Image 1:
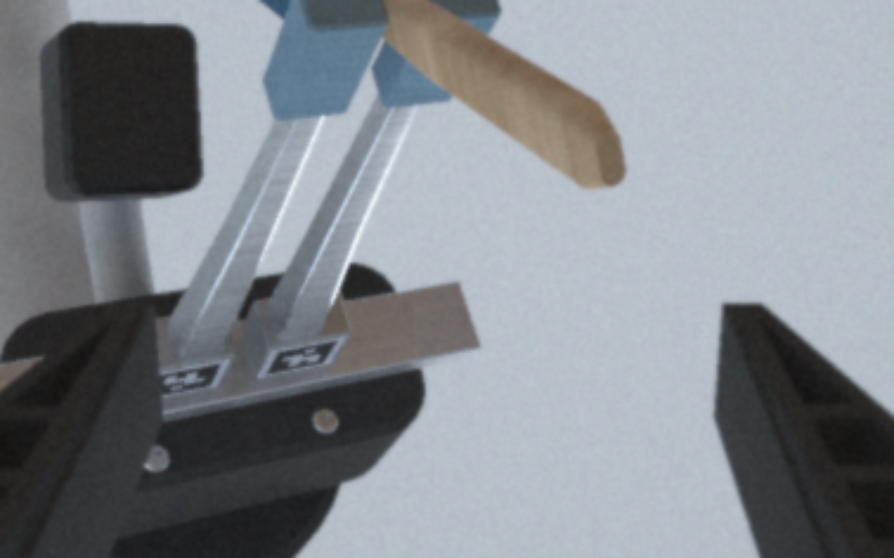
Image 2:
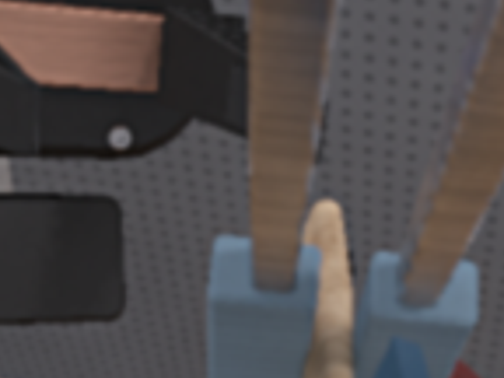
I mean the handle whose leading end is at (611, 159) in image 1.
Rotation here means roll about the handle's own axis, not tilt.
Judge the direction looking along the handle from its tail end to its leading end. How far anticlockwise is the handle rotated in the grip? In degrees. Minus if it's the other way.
-16
